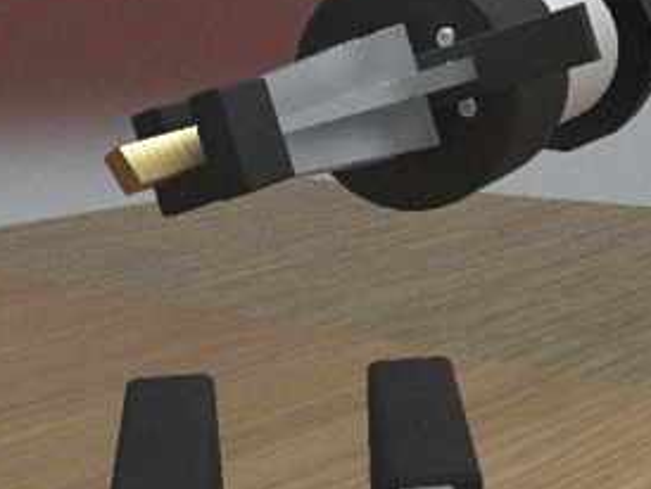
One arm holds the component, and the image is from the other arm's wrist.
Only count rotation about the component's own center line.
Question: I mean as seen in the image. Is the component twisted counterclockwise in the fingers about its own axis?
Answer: Yes
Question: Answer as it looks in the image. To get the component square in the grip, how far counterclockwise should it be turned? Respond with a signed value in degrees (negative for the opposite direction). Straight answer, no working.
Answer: -16.5
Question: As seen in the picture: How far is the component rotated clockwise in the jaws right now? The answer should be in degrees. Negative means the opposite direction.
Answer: -16.5
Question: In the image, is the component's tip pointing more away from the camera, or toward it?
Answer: Toward
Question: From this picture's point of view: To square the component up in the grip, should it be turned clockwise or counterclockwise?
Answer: Clockwise
